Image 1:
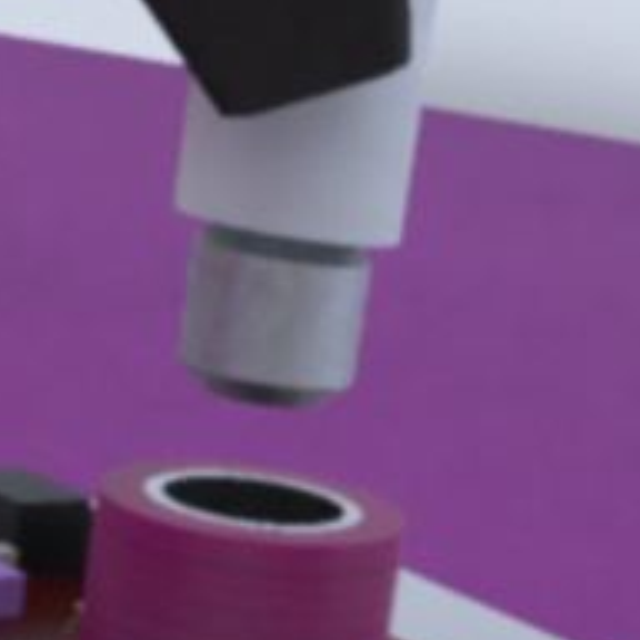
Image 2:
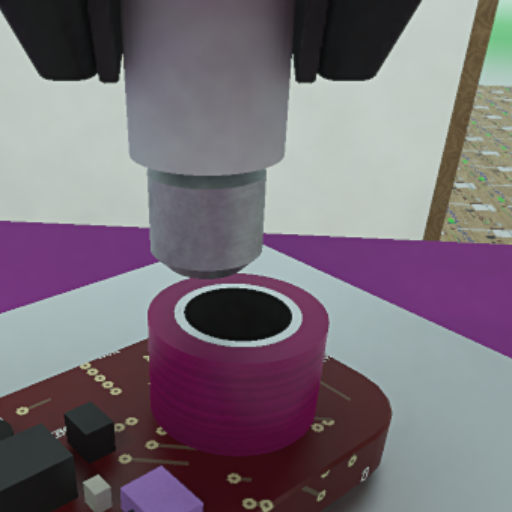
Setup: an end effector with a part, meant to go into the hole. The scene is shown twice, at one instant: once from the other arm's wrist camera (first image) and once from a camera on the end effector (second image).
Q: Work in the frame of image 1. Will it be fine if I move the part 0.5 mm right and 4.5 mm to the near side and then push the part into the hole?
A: Yes. It's already straight, so go ahead.
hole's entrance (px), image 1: (254, 500)
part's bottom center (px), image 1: (261, 394)
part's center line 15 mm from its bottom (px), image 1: (289, 210)
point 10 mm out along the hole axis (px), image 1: (270, 379)
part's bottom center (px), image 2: (206, 262)
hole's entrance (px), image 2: (238, 313)
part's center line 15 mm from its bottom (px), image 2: (206, 143)
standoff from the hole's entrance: 7.8 mm
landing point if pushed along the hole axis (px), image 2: (204, 314)
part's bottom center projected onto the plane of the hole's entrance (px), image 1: (249, 486)
